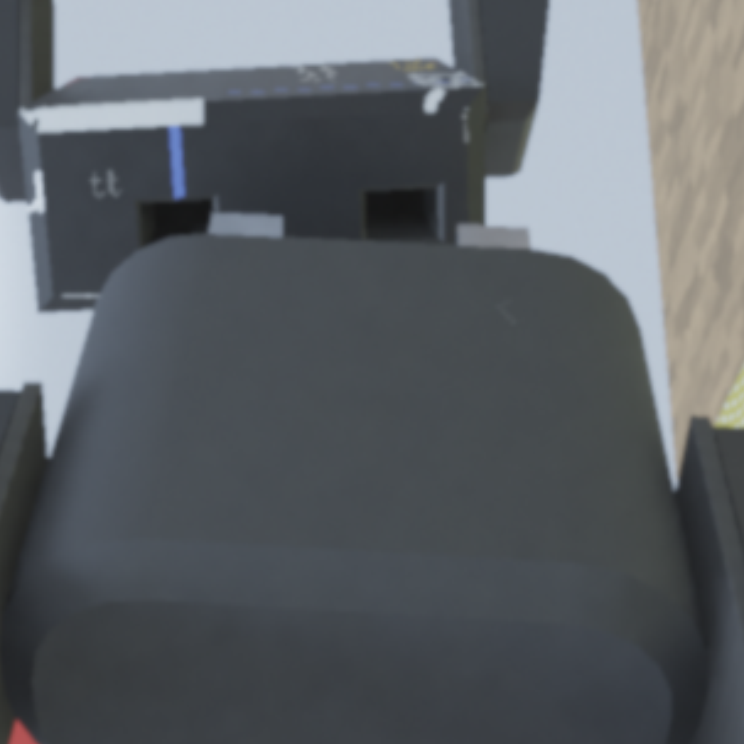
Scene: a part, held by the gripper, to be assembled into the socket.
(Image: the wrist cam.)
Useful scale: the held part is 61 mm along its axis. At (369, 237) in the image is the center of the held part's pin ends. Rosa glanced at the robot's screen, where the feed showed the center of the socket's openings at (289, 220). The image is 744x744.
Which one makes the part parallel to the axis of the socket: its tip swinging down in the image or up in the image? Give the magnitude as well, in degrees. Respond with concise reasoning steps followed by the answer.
Tip at (369, 237)
50 mm back along its center line: (353, 594)
If it were straight, that would be at (413, 363)
The difference has a component of 244.4 px down in the image
At about 14.84 px/mm, that's 244.4 / 14.84 = 16.5 mm
Its tail end leans asin(16.5 / 50) = 19° that way, so its tip points up in the image
Answer: Down, 19 degrees
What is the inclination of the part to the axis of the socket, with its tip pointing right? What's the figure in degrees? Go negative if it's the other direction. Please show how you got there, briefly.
Tip at (369, 237)
50 mm back along its center line: (353, 594)
If it were straight, that would be at (413, 363)
The difference has a component of 52.0 px left
At about 15.54 px/mm, that's 52.0 / 15.54 = 3.3 mm
Its tail end leans asin(3.3 / 50) = 4° that way, so its tip points right
Answer: 4
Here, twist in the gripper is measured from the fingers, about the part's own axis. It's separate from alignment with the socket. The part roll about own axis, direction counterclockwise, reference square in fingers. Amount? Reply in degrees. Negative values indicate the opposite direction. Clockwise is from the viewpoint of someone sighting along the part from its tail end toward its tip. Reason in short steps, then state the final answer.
Across its tip, its midline runs from (213, 230) to (526, 244)
Square in the fingers, that would run from (213, 230) to (526, 244)
So it's rolled about 0°
Answer: 0
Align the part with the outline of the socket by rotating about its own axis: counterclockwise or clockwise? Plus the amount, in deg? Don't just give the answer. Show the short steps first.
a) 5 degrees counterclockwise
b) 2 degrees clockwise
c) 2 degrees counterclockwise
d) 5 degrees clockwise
Across its tip, its midline runs from (213, 230) to (526, 244)
Matched to the socket, that would run from (214, 241) to (527, 233)
So it's rolled about 5° clockwise
Answer: a
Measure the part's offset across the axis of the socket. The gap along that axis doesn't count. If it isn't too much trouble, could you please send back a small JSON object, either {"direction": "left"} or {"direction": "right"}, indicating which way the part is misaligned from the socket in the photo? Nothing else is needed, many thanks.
{"direction": "right"}
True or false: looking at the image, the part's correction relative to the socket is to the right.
False
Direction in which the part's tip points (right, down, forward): [0.07, -0.60, 0.80]
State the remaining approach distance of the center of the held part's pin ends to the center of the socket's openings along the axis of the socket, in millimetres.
Unclear from nearly end-on: about 10 to 28 mm. A side view would help.
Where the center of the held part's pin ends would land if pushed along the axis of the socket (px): (361, 216)
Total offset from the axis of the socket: 7.1 mm
